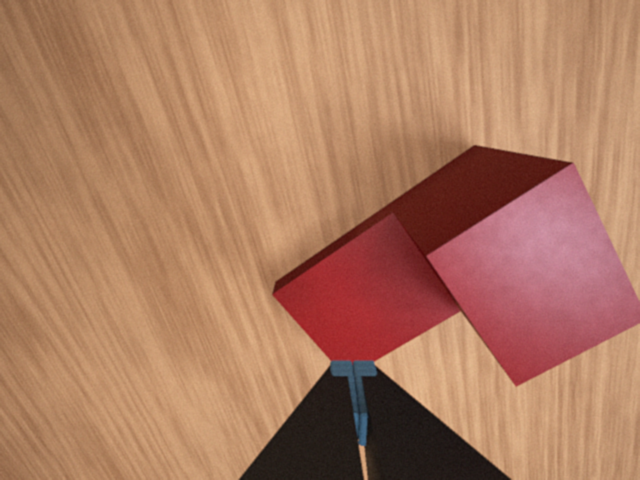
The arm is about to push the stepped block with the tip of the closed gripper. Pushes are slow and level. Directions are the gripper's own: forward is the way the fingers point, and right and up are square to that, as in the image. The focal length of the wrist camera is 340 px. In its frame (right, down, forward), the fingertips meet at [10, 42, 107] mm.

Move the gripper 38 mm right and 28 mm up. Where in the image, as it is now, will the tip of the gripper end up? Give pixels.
[485, 296]

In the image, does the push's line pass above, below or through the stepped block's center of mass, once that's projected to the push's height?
Through it

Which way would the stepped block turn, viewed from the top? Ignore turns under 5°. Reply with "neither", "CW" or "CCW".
neither

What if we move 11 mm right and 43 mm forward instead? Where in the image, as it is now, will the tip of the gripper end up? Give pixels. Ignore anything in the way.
[369, 303]
